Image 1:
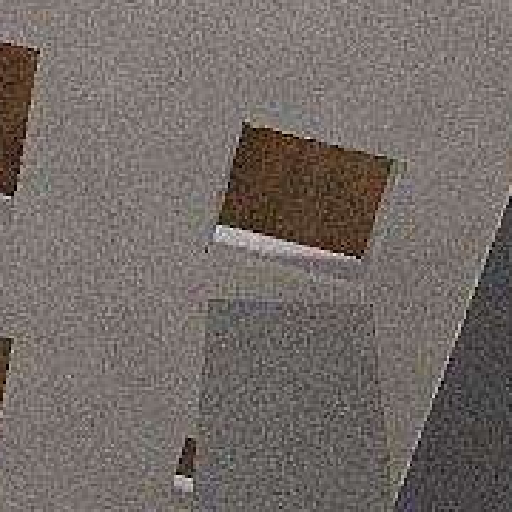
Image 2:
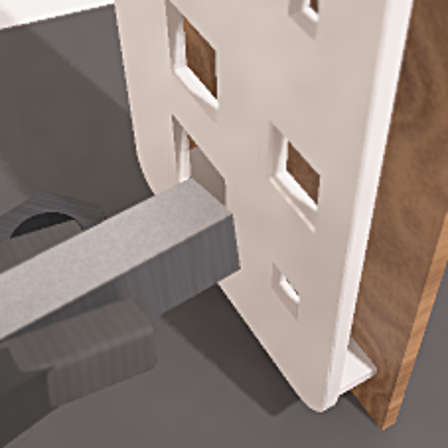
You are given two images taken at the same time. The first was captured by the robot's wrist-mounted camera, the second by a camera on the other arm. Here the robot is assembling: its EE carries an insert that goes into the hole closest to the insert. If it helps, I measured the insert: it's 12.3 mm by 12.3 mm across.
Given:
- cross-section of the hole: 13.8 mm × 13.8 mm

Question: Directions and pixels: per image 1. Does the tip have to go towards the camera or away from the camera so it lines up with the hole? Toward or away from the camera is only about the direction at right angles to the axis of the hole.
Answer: Towards

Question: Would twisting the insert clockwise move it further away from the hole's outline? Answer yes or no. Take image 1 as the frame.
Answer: No

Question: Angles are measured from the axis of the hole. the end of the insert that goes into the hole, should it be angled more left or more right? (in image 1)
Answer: right

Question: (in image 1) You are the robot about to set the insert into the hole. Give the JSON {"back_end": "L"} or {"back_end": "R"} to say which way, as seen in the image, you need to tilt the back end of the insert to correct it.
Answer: {"back_end": "L"}

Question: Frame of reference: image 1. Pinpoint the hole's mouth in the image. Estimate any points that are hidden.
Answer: [303, 209]

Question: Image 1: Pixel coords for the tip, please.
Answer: [288, 365]

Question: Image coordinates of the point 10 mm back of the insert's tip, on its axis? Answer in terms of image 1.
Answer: [289, 479]

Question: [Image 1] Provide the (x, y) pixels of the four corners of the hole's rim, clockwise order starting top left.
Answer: [242, 127], [401, 166], [361, 288], [210, 250]

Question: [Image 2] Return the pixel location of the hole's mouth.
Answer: [292, 177]

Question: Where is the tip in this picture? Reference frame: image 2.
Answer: [215, 223]

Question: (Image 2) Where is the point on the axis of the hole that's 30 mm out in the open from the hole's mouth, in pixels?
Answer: [135, 252]

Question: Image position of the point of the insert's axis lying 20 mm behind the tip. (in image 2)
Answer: [111, 279]

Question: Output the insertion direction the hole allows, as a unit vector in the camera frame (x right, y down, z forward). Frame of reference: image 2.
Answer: [0.86, -0.41, 0.29]

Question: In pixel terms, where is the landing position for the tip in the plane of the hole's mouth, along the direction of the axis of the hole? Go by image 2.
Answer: [292, 186]

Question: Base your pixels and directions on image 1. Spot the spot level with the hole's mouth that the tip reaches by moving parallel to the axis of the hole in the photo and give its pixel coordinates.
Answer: [299, 229]

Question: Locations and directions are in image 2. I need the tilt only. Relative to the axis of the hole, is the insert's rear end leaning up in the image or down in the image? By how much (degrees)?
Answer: 2° down

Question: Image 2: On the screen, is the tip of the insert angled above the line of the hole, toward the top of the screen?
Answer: Yes

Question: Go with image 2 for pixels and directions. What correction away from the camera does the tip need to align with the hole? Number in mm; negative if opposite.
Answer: -1.7
